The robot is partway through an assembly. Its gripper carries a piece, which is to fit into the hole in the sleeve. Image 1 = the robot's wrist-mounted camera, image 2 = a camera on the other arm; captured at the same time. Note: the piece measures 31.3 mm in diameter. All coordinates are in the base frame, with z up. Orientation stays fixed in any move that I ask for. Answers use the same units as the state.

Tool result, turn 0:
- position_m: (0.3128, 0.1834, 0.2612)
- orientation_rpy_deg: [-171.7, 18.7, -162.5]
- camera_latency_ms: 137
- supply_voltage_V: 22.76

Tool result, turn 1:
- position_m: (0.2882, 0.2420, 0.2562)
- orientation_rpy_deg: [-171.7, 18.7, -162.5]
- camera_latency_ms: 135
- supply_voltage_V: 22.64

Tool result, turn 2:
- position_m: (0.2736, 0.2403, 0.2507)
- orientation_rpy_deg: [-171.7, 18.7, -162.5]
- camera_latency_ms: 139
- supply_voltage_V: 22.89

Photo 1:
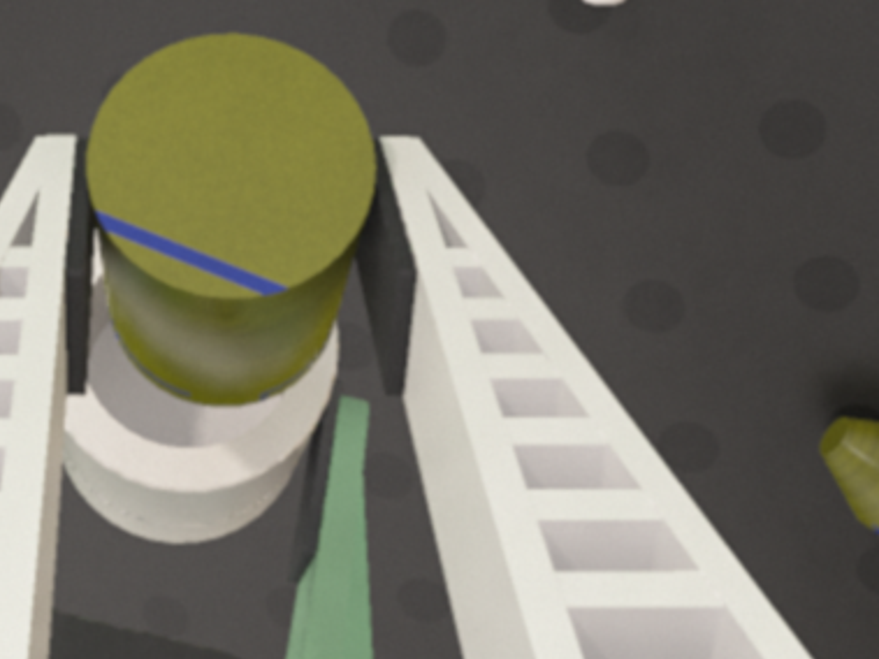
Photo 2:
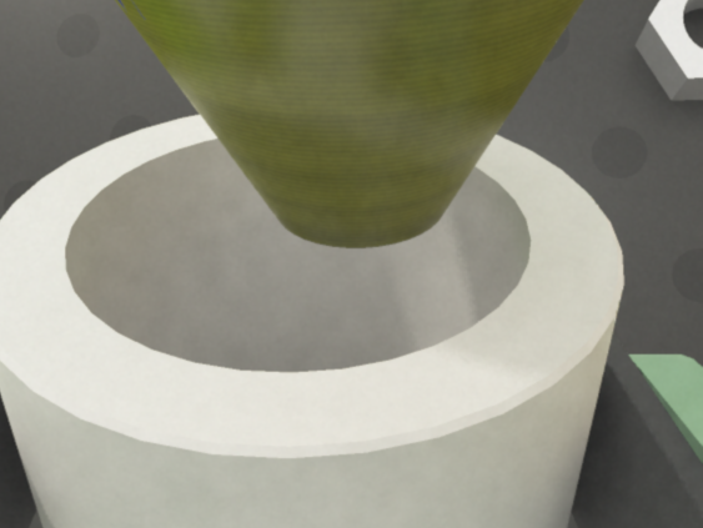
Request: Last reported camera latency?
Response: 139 ms
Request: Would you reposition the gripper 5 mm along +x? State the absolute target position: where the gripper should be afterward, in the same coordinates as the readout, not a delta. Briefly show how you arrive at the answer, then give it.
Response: Now at (0.2736, 0.2403, 0.2507)
Move by (0.0050, 0.0000, 0.0000)
x: 0.2736 + 0.0050 = 0.2786
y: 0.2403 + 0.0000 = 0.2403
z: 0.2507 + 0.0000 = 0.2507
Final answer: (0.2786, 0.2403, 0.2507)
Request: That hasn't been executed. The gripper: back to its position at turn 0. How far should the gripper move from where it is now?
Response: (0.0392, -0.0569, 0.0105)
